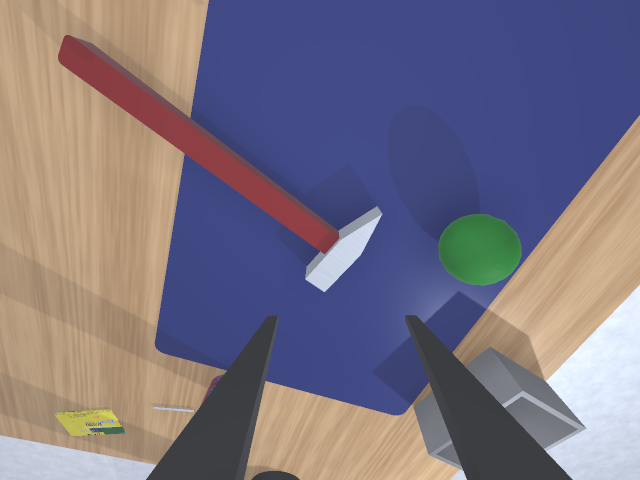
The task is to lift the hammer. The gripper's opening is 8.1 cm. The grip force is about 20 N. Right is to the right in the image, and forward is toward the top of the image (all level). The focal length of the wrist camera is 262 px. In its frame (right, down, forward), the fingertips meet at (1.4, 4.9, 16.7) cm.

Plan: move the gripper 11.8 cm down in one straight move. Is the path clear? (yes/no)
no
